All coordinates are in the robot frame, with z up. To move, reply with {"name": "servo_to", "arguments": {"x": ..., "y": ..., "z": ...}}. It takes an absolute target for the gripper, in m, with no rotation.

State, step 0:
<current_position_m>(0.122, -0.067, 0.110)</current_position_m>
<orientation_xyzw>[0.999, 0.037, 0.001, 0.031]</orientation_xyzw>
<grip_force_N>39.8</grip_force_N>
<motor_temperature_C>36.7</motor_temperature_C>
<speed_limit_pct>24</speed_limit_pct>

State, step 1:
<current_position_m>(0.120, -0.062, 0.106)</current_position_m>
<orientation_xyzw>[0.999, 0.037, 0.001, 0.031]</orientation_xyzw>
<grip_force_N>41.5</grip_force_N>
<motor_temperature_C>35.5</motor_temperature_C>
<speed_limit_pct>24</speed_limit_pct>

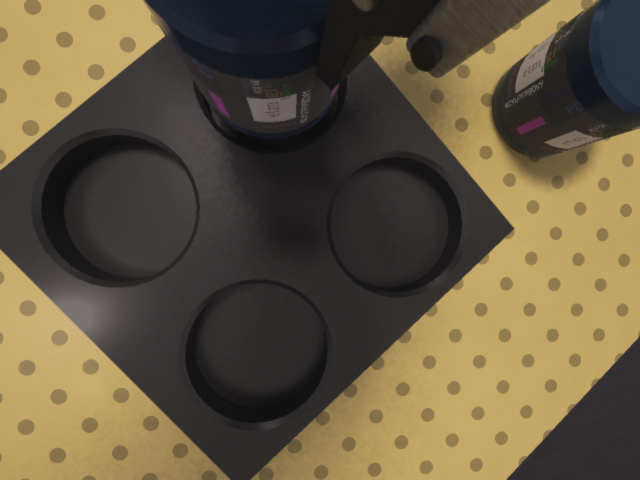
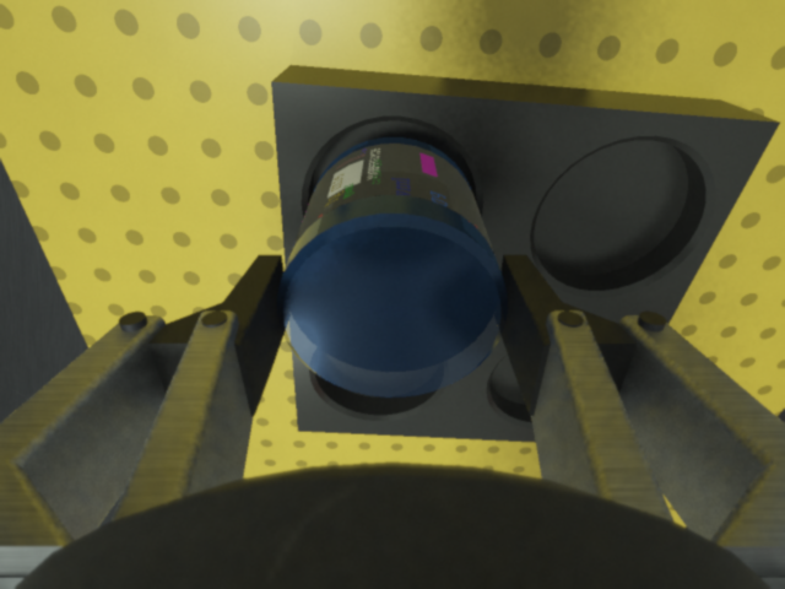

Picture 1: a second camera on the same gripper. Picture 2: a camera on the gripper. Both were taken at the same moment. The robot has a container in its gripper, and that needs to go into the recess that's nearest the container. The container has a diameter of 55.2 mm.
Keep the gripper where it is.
{"name": "servo_to", "arguments": {"x": 0.120, "y": -0.062, "z": 0.106}}
